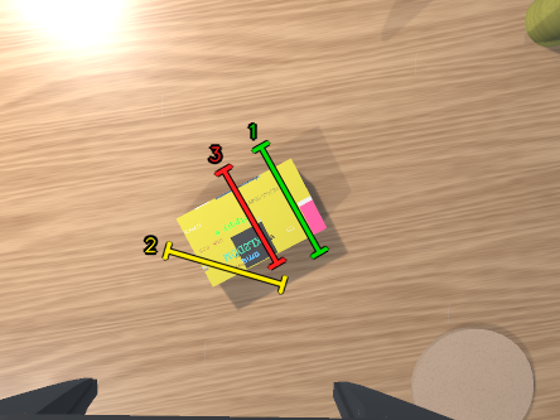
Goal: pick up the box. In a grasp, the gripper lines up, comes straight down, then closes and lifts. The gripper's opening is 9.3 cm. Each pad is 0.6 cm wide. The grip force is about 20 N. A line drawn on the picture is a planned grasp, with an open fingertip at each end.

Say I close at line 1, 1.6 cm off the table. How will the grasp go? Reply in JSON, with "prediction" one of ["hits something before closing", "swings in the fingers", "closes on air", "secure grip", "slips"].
{"prediction": "secure grip"}
